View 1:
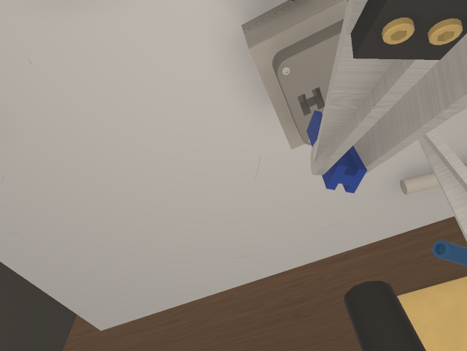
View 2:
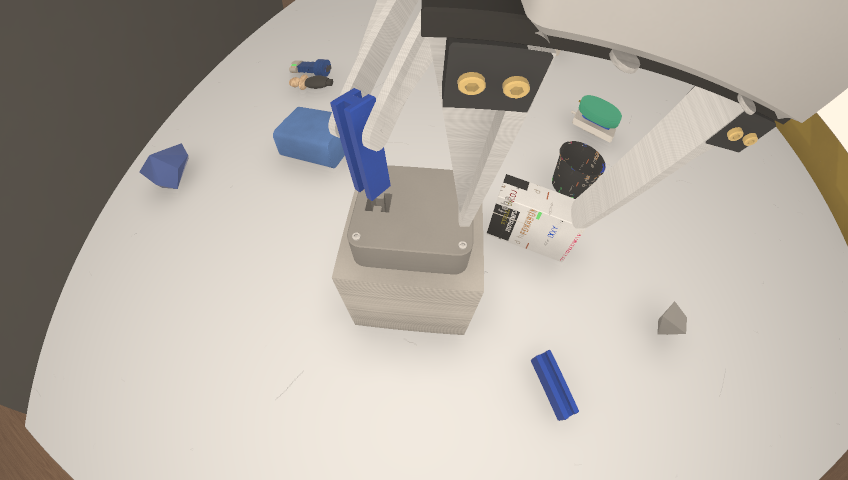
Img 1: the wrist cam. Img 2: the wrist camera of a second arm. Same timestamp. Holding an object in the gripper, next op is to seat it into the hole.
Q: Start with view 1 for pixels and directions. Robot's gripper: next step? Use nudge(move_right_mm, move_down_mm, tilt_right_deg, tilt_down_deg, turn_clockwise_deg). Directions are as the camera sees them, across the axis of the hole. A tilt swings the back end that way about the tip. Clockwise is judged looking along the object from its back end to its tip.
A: nudge(-1.9, -5.2, 3, -2, -37)
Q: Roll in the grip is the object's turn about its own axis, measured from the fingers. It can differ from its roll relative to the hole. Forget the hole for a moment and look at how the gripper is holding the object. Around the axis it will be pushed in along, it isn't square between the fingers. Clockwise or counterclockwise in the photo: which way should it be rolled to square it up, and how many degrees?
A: counterclockwise, 10 degrees
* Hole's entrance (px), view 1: (311, 102)
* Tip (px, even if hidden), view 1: (321, 122)
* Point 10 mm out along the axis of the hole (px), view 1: (315, 108)
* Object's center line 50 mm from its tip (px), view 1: (345, 176)
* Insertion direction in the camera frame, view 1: [-0.04, -0.58, 0.81]
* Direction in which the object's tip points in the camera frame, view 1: [0.02, -0.61, 0.79]
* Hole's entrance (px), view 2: (378, 201)
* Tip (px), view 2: (372, 188)
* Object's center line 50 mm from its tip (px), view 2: (353, 103)
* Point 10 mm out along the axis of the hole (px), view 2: (377, 189)
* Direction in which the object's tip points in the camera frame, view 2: [0.05, 0.56, 0.82]
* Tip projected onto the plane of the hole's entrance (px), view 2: (376, 209)
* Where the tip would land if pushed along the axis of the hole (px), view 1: (313, 110)
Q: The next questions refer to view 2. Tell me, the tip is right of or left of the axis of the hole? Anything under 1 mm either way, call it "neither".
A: Left
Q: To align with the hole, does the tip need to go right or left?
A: Right
